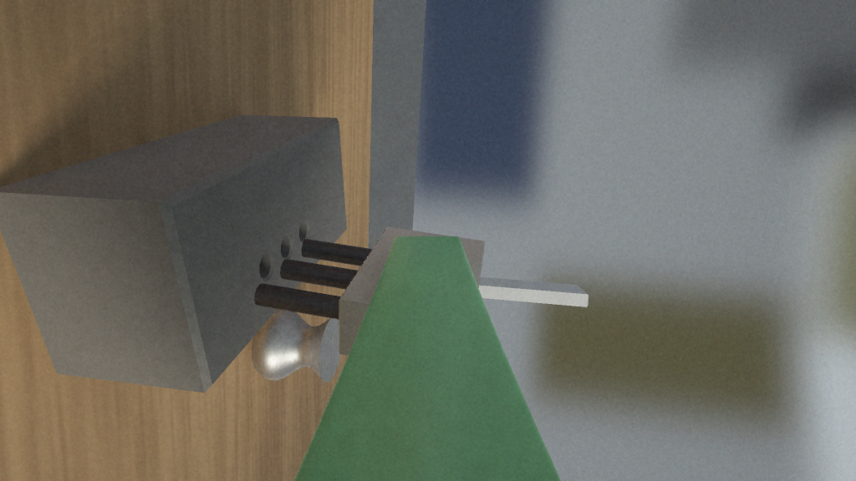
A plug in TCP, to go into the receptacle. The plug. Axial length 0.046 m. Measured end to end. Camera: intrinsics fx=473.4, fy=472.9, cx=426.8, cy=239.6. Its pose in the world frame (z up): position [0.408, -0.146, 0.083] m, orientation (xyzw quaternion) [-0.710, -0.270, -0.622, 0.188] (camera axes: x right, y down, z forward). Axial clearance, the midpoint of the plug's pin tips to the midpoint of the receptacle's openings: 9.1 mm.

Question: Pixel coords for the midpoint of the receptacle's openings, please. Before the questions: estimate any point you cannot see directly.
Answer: (287, 247)
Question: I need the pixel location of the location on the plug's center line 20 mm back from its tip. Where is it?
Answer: (366, 282)
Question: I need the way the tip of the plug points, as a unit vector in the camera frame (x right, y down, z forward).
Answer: [-0.98, -0.15, 0.12]
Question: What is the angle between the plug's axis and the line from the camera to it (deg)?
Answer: 67°
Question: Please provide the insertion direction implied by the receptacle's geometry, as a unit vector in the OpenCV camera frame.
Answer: [-0.99, -0.07, 0.16]
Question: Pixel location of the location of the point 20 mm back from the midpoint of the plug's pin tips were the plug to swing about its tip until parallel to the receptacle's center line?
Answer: (366, 275)
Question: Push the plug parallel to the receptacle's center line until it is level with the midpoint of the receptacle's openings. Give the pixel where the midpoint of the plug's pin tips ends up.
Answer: (248, 266)
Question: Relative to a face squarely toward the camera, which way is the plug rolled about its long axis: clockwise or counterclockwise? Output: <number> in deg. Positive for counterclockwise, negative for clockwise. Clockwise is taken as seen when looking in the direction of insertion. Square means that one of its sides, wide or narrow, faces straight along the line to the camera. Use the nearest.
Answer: 31
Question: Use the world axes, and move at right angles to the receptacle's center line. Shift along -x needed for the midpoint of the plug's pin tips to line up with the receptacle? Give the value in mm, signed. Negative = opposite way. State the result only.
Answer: -13.1
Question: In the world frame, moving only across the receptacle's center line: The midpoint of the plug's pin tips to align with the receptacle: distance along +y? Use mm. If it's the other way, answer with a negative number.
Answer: 15.7
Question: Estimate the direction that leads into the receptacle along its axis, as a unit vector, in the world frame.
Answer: [0.00, 0.00, -1.00]
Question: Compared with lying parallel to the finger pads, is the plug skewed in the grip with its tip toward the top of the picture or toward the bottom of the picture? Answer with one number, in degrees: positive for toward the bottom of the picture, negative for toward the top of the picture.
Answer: -5
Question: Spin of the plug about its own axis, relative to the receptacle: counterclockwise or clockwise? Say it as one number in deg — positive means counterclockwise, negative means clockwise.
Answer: 0
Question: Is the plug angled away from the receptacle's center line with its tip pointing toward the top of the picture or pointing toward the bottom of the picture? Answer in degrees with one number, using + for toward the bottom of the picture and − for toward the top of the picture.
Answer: -4
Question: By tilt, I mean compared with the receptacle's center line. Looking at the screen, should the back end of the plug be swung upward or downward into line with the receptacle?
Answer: upward
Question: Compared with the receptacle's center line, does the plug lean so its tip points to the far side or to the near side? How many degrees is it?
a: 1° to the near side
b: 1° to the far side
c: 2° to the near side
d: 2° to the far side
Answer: c
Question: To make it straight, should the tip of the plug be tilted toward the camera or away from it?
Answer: The tip should be tilted 2° away from the camera.
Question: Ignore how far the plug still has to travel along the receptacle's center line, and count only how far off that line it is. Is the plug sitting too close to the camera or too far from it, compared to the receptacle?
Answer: Too close
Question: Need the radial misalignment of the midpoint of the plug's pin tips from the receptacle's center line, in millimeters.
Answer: 20.5 mm
